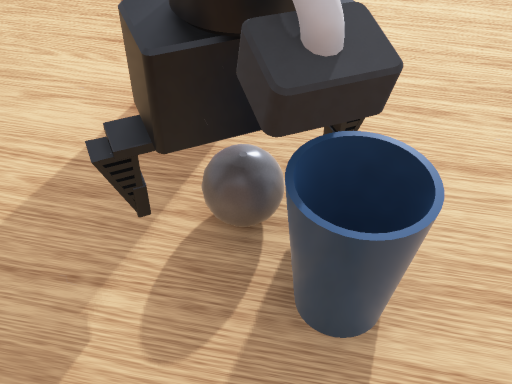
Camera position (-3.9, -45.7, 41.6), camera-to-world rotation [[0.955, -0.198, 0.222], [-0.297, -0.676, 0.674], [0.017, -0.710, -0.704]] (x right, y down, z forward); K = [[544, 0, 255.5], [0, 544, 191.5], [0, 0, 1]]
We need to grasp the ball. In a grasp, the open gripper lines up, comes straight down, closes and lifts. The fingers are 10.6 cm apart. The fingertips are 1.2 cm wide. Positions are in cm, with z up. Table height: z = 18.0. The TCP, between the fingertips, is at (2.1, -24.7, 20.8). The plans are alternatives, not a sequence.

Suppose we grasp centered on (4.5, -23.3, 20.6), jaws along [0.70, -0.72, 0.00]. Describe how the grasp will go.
A finger catches its edge, and pushes it aside.

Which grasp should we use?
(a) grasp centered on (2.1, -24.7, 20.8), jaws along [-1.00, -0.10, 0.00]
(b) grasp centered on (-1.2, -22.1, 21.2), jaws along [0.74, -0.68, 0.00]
(a)

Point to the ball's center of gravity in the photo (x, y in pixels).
(243, 185)
